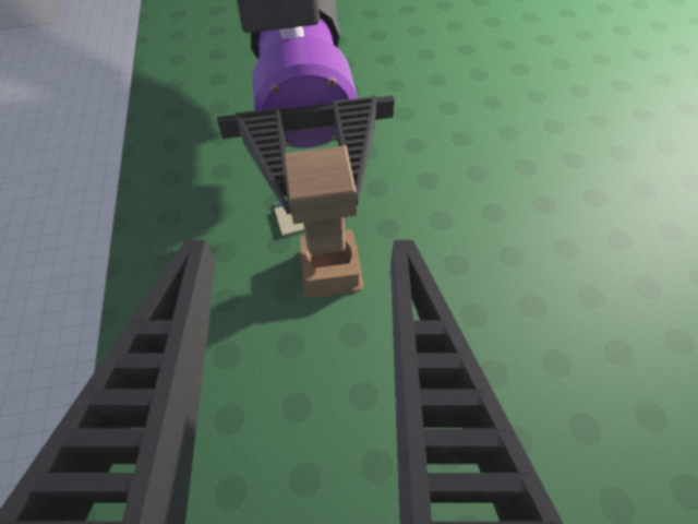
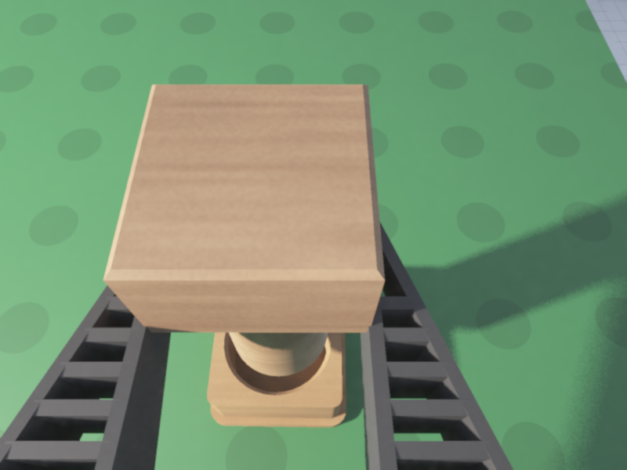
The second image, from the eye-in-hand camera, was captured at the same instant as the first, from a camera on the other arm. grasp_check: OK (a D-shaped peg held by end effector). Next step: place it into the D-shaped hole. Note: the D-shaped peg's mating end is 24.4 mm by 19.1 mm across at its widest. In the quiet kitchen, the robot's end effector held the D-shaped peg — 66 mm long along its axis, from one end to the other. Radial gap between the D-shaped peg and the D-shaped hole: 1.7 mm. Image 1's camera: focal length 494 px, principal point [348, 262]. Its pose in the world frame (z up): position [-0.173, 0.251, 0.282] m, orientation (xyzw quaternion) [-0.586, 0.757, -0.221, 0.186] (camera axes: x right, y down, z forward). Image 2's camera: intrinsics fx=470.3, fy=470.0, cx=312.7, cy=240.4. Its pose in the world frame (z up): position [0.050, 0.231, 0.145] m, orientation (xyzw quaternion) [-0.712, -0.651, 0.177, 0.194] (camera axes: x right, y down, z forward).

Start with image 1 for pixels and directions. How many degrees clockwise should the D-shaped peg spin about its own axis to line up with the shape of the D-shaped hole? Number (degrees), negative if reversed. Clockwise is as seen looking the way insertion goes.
1
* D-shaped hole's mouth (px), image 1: [329, 254]
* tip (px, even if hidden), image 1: [326, 245]
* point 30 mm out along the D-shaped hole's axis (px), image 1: [326, 225]
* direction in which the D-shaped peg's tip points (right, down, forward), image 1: [0.02, 0.55, 0.83]
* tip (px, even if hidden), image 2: [280, 330]
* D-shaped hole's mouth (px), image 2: [277, 340]
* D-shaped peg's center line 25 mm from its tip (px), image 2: [273, 290]
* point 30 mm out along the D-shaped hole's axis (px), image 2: [268, 296]
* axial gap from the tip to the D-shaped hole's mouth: 9.6 mm
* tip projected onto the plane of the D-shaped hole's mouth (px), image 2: [282, 341]
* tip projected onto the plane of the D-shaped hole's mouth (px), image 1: [327, 254]
